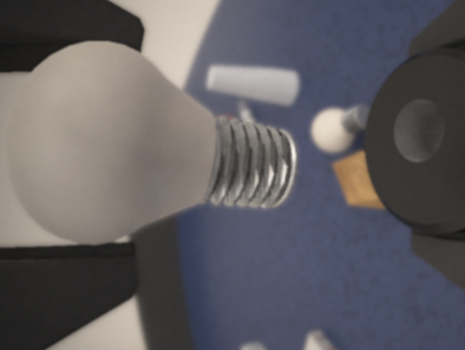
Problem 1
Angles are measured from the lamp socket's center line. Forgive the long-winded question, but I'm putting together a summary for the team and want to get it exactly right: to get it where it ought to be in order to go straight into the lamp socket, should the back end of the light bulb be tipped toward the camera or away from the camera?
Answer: Away
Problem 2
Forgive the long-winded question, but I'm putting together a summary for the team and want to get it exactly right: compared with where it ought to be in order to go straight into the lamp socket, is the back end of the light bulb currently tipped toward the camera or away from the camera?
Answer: Toward
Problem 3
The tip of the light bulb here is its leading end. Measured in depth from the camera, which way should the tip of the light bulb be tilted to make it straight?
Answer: Toward the camera
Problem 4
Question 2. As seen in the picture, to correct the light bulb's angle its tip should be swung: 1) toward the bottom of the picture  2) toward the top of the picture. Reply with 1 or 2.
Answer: 2
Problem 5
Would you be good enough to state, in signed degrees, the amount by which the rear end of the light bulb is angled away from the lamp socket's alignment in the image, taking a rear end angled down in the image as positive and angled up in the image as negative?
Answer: -7°
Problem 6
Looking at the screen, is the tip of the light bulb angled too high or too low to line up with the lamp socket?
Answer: Too low
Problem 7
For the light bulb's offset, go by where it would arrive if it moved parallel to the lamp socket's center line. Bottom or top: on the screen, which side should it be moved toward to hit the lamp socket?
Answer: top
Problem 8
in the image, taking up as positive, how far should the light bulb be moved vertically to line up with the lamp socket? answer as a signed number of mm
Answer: +8.7 mm
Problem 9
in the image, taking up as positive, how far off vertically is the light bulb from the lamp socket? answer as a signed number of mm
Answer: -8.7 mm
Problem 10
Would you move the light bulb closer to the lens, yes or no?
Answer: Yes
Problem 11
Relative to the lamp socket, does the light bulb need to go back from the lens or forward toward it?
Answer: Forward toward the lens, 1.4 mm.
